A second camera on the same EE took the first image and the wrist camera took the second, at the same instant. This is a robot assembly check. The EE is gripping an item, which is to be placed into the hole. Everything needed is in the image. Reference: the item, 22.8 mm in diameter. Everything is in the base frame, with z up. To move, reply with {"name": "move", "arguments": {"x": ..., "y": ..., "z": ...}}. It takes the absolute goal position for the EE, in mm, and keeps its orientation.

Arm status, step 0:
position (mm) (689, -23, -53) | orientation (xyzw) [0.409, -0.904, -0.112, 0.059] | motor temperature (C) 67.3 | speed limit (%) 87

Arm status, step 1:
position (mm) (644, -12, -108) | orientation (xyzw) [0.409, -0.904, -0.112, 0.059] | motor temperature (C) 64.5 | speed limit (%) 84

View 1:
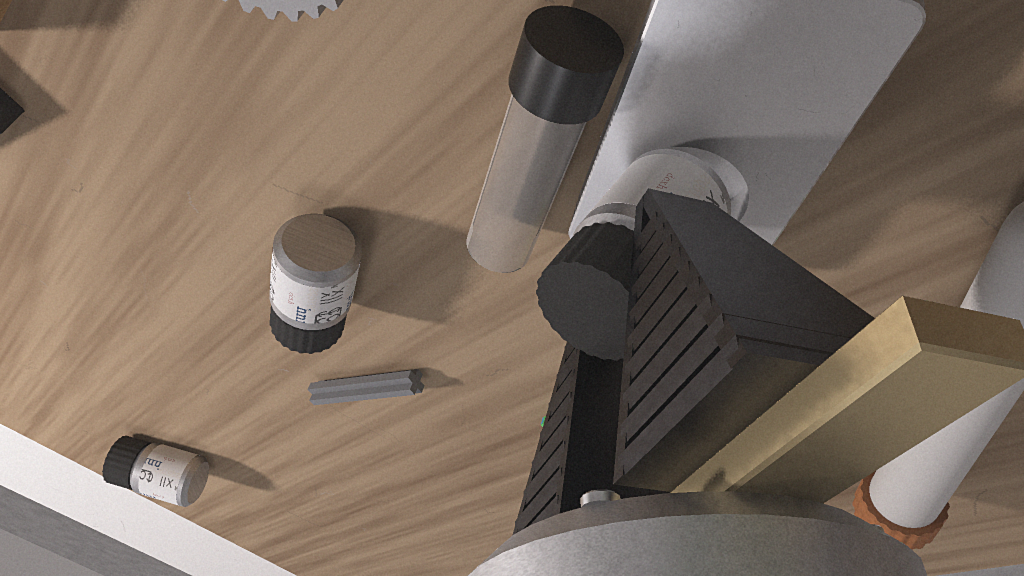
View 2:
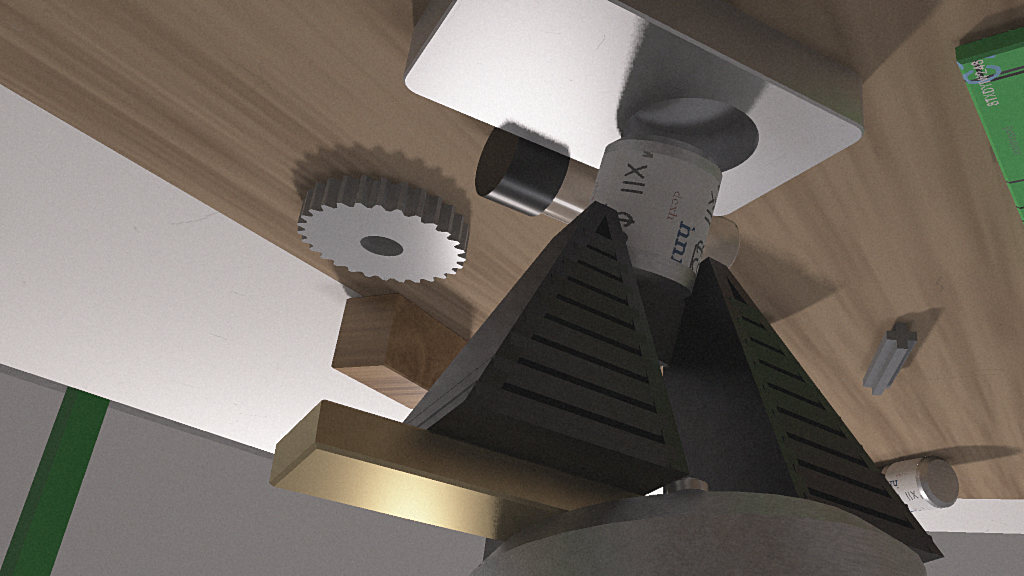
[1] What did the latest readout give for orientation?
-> [0.409, -0.904, -0.112, 0.059]

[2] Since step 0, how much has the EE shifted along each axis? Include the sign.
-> (-45, 11, -55)

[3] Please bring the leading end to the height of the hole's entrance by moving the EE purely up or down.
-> {"name": "move", "arguments": {"x": 644, "y": -12, "z": -112}}
